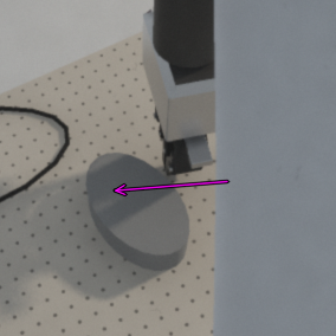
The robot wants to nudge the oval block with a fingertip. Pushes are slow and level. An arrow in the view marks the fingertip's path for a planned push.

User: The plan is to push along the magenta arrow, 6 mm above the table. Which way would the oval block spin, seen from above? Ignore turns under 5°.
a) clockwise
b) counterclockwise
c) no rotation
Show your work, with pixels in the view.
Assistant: The push goes from (227, 181) to (115, 190).
In the view, it goes mostly left.
The center of mass is at (136, 210). Projected to the push's height, it's at (136, 215).
The push's line passes above the center of mass.
Pushing left, above the center of mass, turns it counterclockwise.
Answer: b
